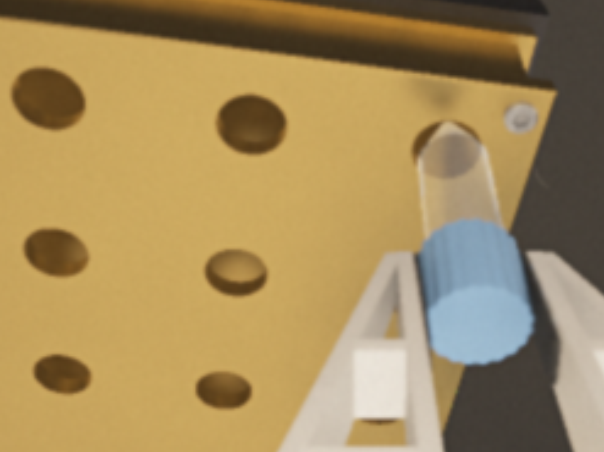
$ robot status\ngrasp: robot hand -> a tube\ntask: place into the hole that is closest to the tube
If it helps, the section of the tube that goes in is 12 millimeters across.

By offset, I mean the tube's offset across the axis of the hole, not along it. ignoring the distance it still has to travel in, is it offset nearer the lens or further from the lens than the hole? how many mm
nearer the lens, 8 mm
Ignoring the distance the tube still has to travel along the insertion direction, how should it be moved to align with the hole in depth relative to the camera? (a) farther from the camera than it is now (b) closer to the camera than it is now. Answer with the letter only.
a
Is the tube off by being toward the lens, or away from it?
Toward the lens, 8 mm.
